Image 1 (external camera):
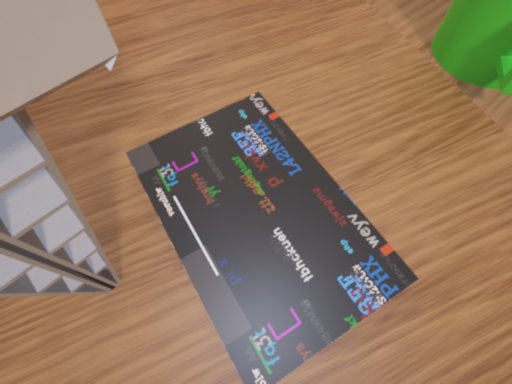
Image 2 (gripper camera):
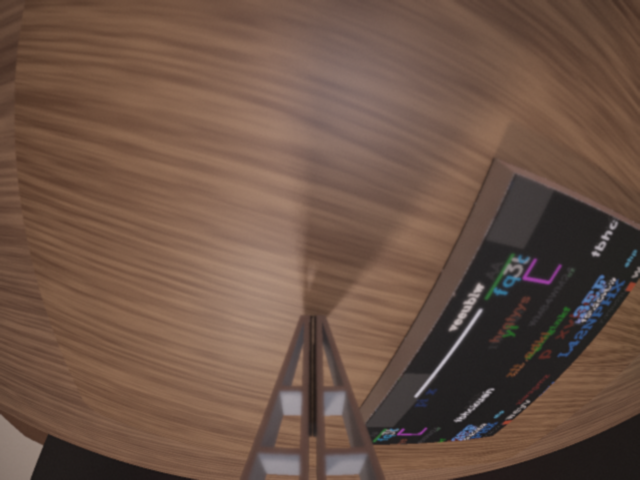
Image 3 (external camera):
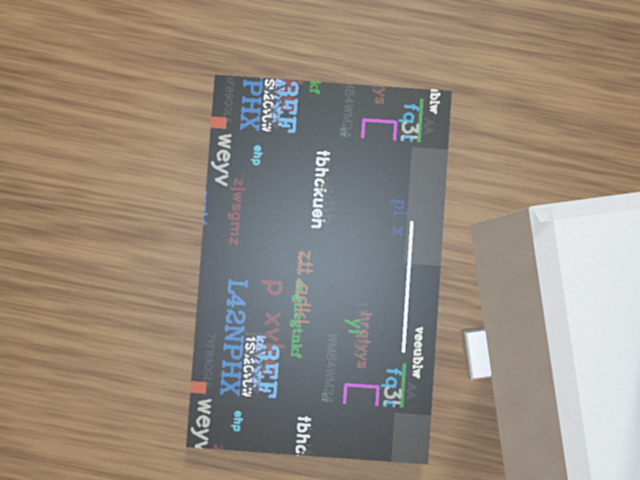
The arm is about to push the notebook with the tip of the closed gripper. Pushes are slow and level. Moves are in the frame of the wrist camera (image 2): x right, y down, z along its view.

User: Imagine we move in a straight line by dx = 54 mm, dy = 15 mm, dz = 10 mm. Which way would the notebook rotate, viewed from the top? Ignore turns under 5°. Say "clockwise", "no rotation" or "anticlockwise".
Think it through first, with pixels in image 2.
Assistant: The push goes from (313, 324) to (454, 349).
In image 2, it goes mostly right.
The center of mass is at (501, 357). Projected to the push's height, it's at (500, 353).
The push's line passes through the center of mass.
Pushing right, through the center of mass, slides it with almost no turn.
Answer: no rotation
